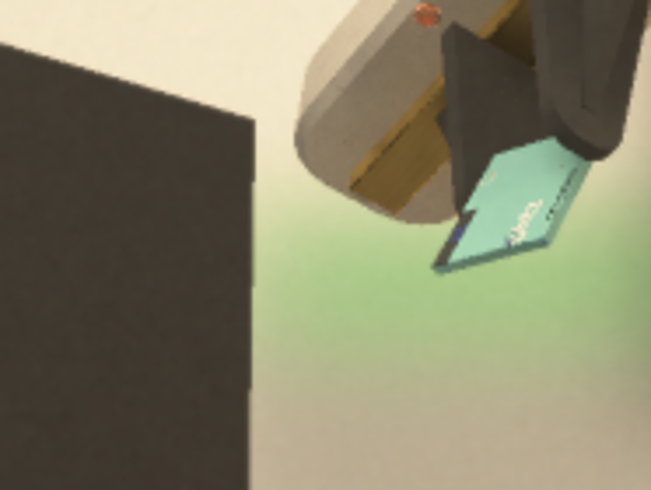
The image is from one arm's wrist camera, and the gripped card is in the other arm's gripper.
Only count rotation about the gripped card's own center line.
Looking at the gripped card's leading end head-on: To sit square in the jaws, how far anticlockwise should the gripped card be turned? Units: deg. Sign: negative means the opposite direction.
+22
